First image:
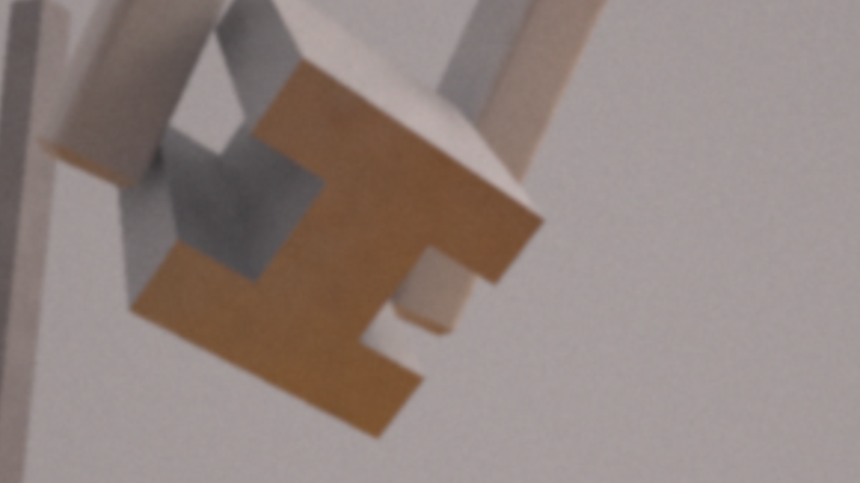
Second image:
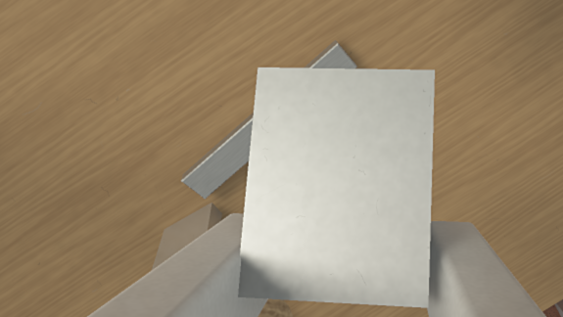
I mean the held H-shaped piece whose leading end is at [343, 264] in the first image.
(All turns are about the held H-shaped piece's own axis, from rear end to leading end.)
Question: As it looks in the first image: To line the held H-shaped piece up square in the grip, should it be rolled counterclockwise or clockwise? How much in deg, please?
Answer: Counterclockwise, 4.8°
